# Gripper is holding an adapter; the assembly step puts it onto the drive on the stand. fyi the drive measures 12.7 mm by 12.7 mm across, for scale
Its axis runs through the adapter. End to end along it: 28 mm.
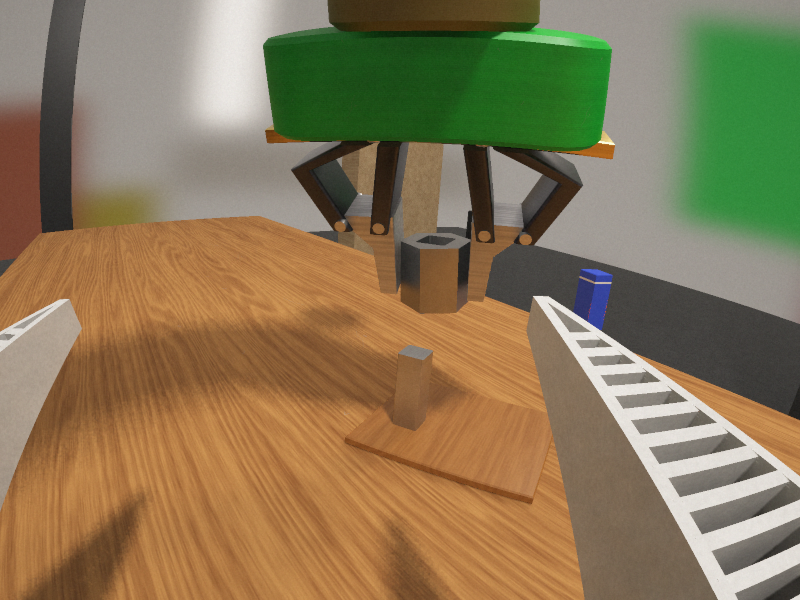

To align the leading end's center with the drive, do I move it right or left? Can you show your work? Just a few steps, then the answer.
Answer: Leading end at x=435, y=301, drive at x=415, y=352
Gap along the axis ≈ 24.9 mm
Pushed straight on, it lands at x=429, y=353
Its miss has a component of 13.9 px right
Scale that way ≈ 2.18 px/mm
Offset = 13.9 / 2.18 = 6.4 mm
Final answer: left
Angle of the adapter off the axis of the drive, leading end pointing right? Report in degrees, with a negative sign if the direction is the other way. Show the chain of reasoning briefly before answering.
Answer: Leading end at x=435, y=301
20 mm back along its center line: x=435, y=258
If it were straight, that would be at x=439, y=257
The difference has a component of 3.5 px left
At about 2.34 px/mm, that's 3.5 / 2.34 = 1.5 mm
Its upper end leans asin(1.5 / 20) = 4° that way, so its leading end points right
Final answer: 4
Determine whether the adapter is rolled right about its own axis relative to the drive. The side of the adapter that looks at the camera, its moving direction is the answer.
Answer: no
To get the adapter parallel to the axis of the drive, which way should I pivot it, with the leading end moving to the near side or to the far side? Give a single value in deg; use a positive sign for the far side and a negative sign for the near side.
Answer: -6
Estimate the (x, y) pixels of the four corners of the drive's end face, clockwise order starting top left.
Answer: x=397, y=353, x=409, y=344, x=433, y=350, x=423, y=360
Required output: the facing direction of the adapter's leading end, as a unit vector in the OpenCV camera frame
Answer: [0.01, 0.92, 0.38]
